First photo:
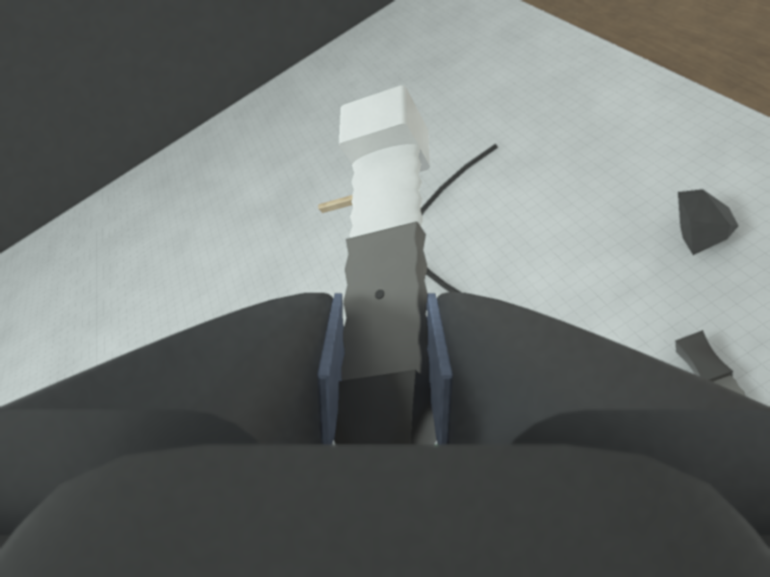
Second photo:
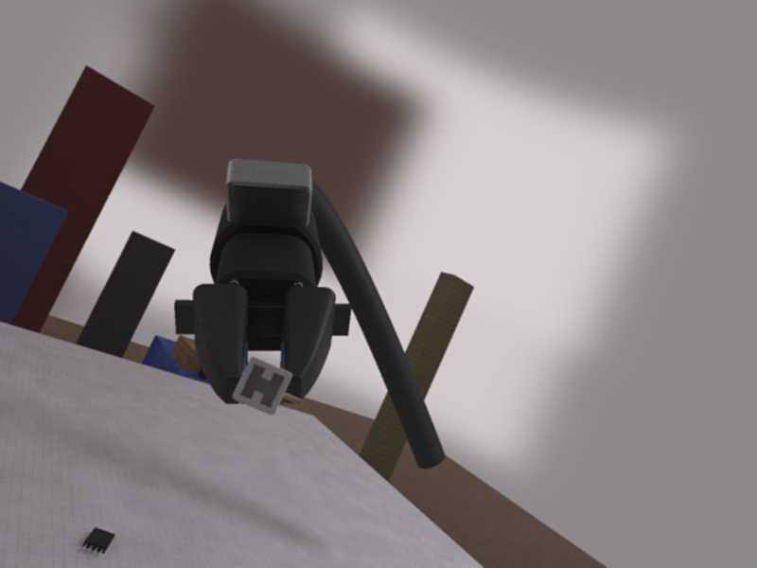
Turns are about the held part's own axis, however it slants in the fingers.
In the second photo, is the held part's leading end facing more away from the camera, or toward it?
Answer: toward
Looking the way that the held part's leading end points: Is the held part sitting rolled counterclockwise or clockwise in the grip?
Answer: counterclockwise
